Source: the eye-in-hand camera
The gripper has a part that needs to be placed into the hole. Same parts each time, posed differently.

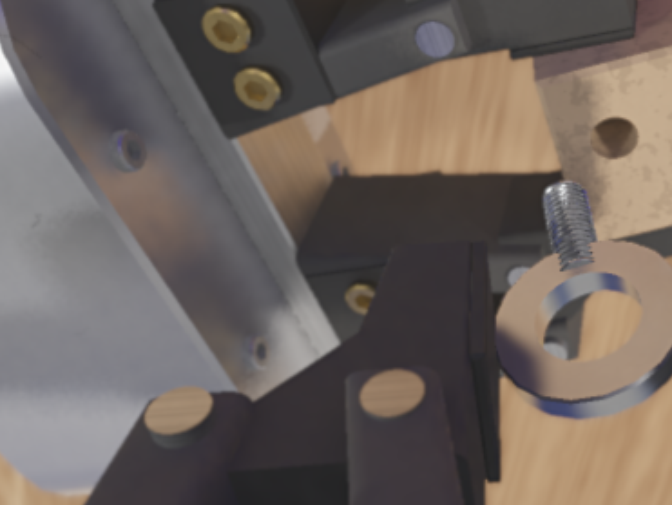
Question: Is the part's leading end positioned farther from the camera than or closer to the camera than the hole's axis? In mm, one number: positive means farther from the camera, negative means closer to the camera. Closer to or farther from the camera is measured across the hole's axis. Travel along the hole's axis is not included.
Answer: -0.9

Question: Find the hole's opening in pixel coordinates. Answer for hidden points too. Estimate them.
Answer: (614, 138)

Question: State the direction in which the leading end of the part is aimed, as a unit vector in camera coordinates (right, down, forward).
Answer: [-0.15, -0.70, 0.70]

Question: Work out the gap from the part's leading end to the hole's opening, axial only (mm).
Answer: 12.1 mm

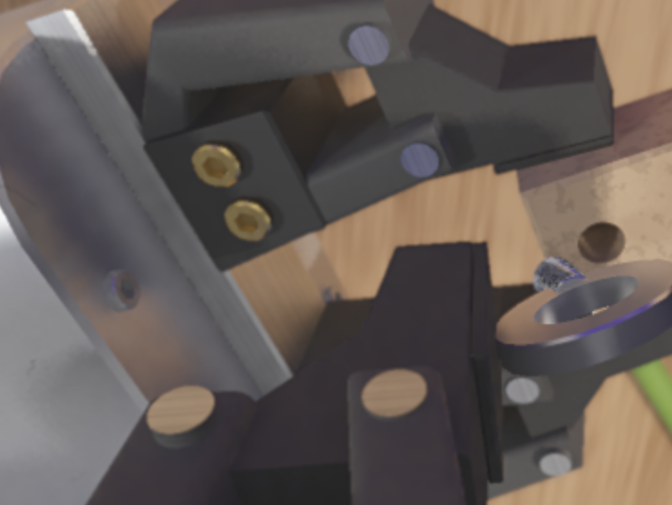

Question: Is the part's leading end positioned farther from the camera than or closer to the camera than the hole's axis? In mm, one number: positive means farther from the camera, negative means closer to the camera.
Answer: -2.0

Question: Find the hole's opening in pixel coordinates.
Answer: (601, 243)

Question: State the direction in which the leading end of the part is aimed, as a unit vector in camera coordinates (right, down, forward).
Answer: [-0.22, -0.15, 0.96]

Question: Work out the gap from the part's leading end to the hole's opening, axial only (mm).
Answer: 8.4 mm

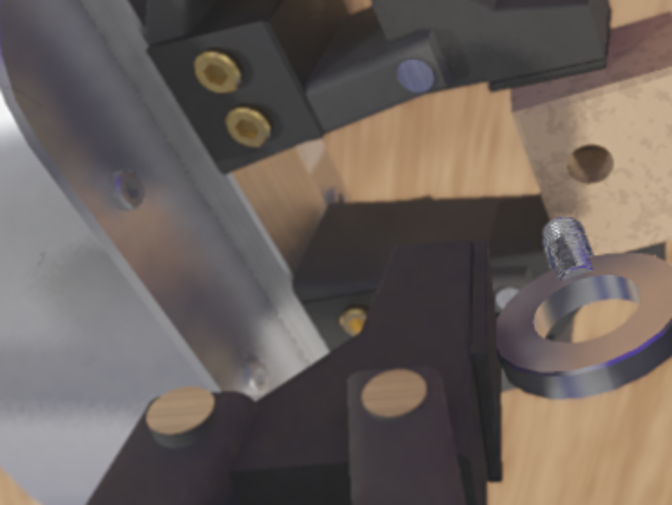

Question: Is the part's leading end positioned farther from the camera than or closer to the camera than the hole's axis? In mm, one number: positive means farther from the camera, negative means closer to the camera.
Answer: -0.5

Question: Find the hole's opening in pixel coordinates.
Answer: (590, 164)

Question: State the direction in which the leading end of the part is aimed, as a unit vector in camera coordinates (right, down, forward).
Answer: [-0.16, -0.45, 0.88]

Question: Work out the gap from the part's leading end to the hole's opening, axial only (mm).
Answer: 14.9 mm

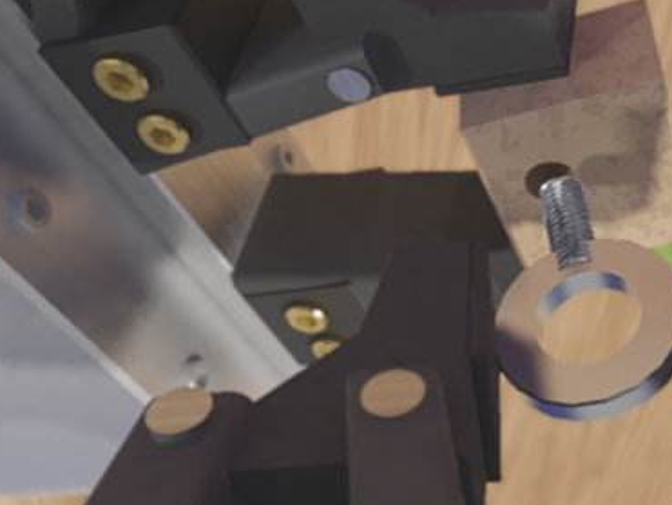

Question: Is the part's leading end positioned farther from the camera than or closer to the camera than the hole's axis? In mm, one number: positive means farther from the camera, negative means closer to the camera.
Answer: -1.2

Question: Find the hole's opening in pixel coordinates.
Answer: (550, 181)

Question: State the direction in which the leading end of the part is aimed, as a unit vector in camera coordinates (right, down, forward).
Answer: [-0.17, -0.73, 0.66]

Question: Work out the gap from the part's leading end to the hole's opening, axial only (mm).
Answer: 3.1 mm

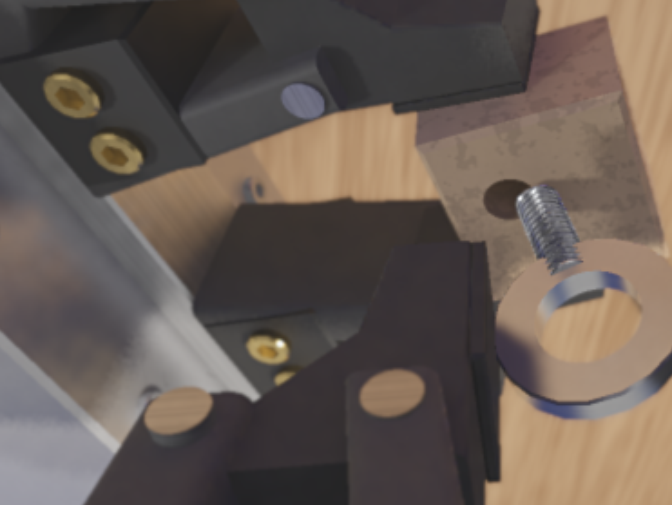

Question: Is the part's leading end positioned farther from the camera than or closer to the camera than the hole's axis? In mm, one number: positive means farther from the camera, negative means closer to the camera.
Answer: -0.2

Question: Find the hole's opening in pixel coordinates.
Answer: (510, 199)

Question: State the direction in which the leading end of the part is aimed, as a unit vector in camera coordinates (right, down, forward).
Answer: [-0.31, -0.67, 0.67]

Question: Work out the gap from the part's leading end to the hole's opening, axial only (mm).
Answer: 0.7 mm

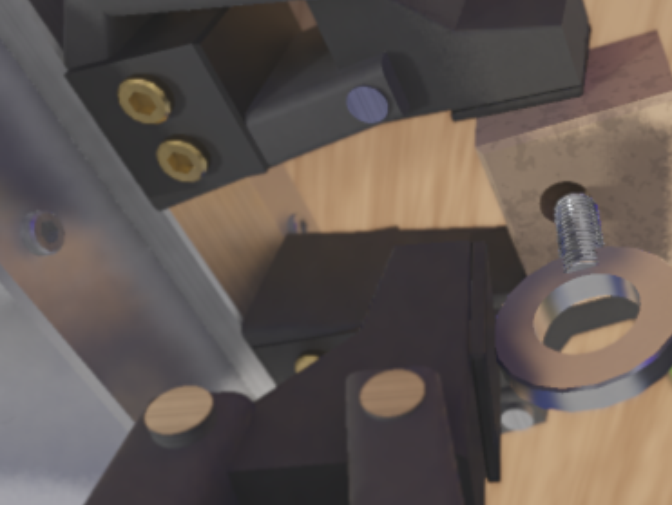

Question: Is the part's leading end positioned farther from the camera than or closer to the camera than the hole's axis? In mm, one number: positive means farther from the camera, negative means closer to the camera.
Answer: 0.4

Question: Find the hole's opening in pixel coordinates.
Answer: (565, 203)

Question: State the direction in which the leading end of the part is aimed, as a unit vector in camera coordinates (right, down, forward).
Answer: [-0.08, -0.61, 0.79]

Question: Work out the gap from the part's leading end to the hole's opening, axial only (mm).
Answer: 1.1 mm

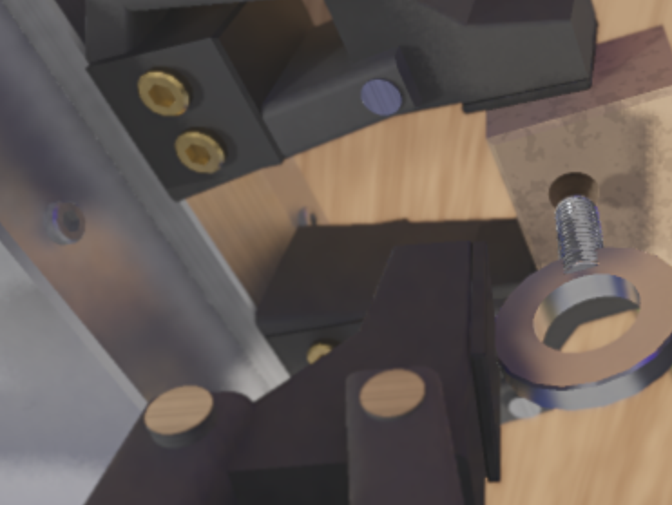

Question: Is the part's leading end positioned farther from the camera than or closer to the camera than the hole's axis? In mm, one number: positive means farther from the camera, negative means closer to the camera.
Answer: 0.0

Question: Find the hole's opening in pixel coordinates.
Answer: (574, 193)

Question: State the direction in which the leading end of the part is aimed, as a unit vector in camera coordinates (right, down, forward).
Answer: [-0.08, -0.59, 0.80]

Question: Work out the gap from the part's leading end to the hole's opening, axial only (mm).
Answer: 3.9 mm

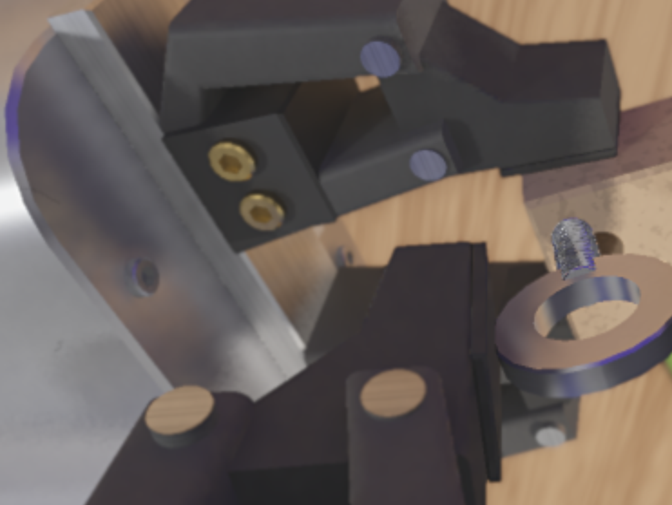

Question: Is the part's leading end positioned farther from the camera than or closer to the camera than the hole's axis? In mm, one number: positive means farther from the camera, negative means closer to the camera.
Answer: -9.8

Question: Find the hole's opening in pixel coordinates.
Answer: (601, 250)

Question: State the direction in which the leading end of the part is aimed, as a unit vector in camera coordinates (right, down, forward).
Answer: [-0.11, -0.44, 0.89]

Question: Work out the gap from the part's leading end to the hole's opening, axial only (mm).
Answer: 9.4 mm
